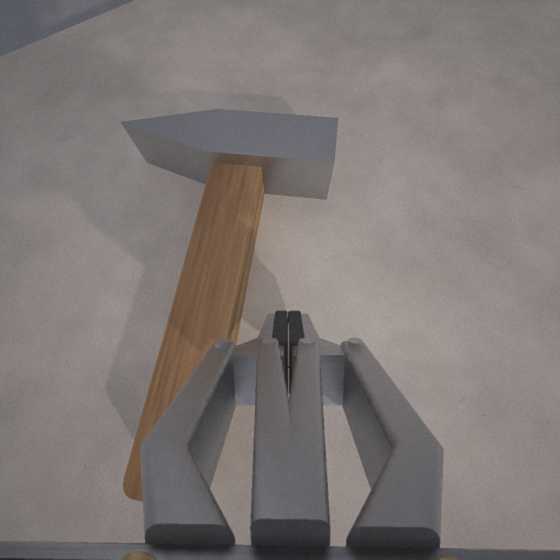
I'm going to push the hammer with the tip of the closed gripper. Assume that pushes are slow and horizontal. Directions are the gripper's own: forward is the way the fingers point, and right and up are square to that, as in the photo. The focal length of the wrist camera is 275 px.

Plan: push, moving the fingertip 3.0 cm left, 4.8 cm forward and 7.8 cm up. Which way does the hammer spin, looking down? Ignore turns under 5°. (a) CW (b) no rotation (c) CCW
a

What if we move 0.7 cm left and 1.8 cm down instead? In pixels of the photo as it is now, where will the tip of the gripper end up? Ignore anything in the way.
(273, 367)

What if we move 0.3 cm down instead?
(288, 337)
